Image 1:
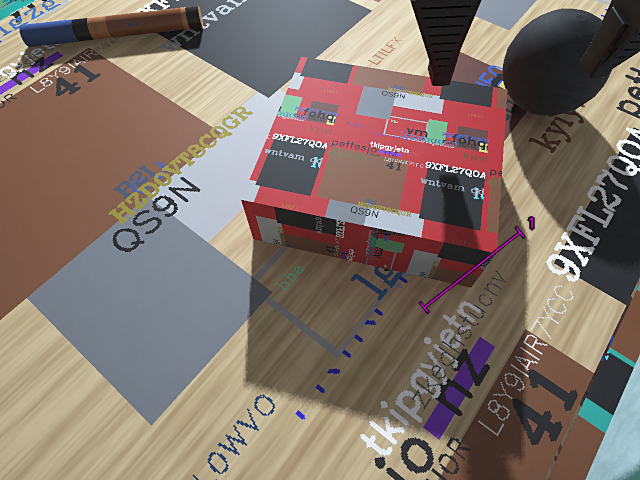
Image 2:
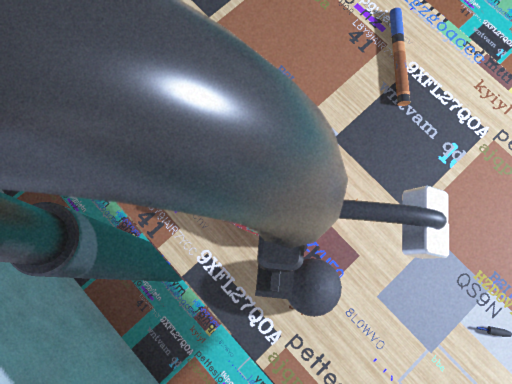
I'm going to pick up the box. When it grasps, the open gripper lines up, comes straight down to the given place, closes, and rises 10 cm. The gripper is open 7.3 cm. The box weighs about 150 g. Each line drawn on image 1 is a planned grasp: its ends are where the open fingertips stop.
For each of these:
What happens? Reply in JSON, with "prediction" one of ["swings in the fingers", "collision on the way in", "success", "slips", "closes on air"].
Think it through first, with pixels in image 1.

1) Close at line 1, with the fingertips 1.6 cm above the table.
Open fingertips: [424, 307] and [520, 232]
Way in: clear.
The fingers overlap it by 2.6 cm from their tips.
They meet a corner or a slope.
That's too steep for friction to hold.
Answer: {"prediction": "slips"}
